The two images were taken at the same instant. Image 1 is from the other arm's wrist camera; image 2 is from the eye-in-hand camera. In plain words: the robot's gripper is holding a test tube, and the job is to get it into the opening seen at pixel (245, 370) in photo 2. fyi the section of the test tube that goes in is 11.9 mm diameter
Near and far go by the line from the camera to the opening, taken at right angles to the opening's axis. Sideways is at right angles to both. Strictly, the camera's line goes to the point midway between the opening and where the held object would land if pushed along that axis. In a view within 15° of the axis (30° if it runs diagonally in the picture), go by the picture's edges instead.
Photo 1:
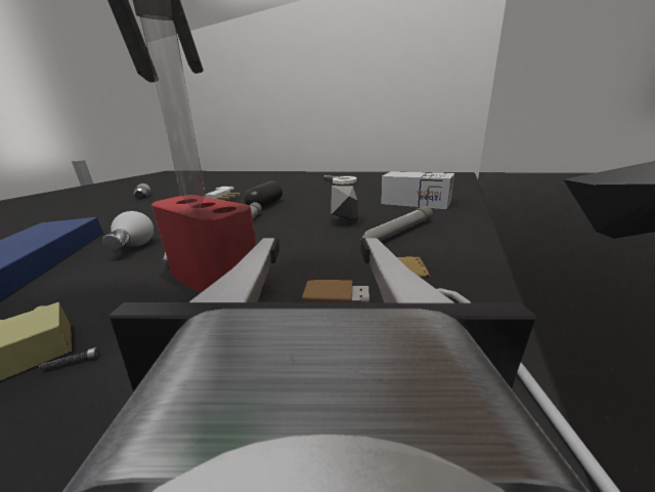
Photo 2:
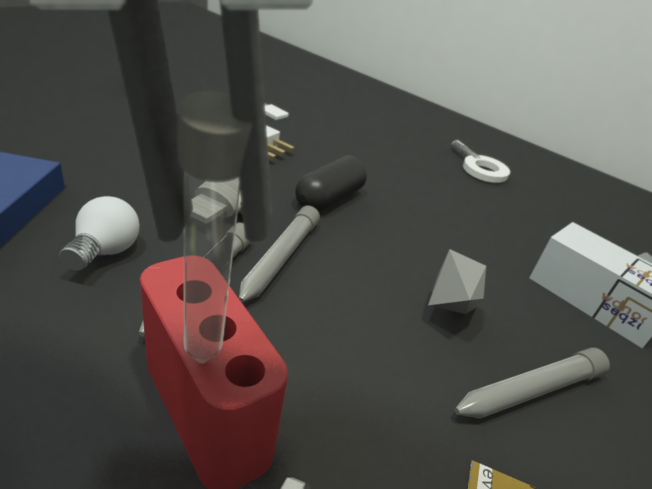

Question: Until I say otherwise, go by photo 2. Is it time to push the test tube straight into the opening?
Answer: Not yet. Swing the test tube's upper end 10.4° farther from the camera, pivoting on its bottom. Move the test tube 14.0 mm right and 4.0 mm closer to the camera. Then guide it straight in.
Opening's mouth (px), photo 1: x=224, y=209
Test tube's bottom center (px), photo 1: x=196, y=211
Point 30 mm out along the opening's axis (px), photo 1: x=213, y=152
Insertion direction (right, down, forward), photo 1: [0.06, 0.92, 0.38]
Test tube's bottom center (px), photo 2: x=202, y=359
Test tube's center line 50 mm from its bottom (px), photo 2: x=208, y=260
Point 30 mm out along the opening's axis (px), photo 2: x=251, y=303
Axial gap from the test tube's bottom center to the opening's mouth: 0.4 mm
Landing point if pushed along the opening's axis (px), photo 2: x=202, y=360
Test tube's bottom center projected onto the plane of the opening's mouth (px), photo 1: x=196, y=212
